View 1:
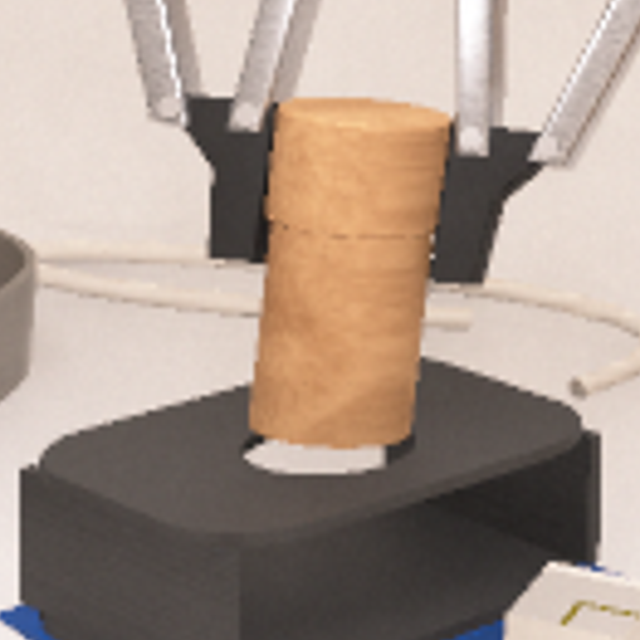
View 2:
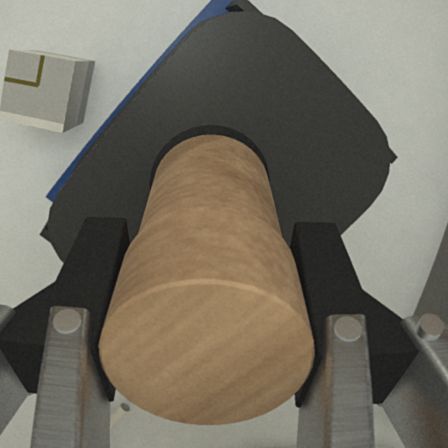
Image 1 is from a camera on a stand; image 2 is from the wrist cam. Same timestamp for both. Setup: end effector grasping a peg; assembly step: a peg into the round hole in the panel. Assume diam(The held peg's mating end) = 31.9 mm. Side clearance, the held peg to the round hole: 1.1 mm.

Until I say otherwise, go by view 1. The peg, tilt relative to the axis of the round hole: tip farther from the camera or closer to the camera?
closer

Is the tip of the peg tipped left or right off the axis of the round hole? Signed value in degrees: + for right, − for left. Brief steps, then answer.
Tip at [329, 426]
50 mm back along its center line: [358, 180]
If it were straight, that would be at [331, 183]
The difference has a component of 27.1 px right
At about 5.15 px/mm, that's 27.1 / 5.15 = 5.3 mm
Its rear end leans asin(5.3 / 50) = 6° that way, so its tip points left
Answer: -6

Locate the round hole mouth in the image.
[329, 444]

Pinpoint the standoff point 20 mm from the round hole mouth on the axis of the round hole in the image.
[330, 348]

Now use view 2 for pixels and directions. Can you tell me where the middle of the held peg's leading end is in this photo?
[211, 189]

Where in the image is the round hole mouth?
[210, 183]

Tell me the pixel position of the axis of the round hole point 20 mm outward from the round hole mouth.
[216, 212]

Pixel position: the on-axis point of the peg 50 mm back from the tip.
[208, 310]

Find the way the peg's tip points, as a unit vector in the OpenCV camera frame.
[0.06, -0.48, 0.88]

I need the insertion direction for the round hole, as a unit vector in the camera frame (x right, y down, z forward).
[-0.03, -0.40, 0.92]

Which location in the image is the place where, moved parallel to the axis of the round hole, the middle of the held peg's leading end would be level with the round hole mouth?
[210, 185]

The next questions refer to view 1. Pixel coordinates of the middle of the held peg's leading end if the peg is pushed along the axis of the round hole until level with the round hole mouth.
[329, 444]

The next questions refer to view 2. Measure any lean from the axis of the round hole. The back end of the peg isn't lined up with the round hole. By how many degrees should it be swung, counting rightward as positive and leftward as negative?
+6°
